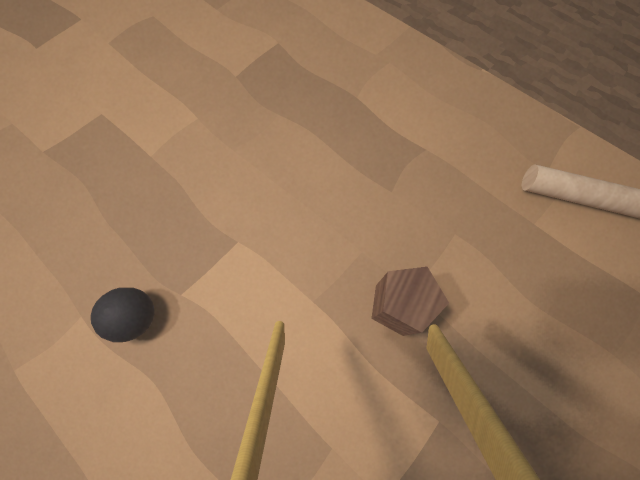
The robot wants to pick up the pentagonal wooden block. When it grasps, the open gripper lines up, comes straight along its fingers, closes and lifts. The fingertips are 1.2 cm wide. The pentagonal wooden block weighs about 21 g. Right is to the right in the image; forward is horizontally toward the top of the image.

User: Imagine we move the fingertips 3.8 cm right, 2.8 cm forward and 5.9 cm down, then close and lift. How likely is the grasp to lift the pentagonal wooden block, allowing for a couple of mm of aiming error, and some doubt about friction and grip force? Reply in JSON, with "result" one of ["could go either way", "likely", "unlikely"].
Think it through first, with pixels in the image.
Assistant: Open fingertips: [361, 289] and [452, 291]
Their height above the table: 2.8 cm
Way in: clear.
The fingers overlap it by 1.9 cm from their tips.
Width at the pads: 3.5 cm
Once gripped, the pads press on it about 5° from head-on.
Weight: about 21 g
Center of mass: [404, 301]
The pads can hold that.
Answer: {"result": "likely"}

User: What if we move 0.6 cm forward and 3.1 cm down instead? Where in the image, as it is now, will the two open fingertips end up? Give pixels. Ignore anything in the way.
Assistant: [292, 323] and [404, 326]

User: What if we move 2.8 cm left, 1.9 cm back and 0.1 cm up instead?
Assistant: [201, 390] and [352, 394]
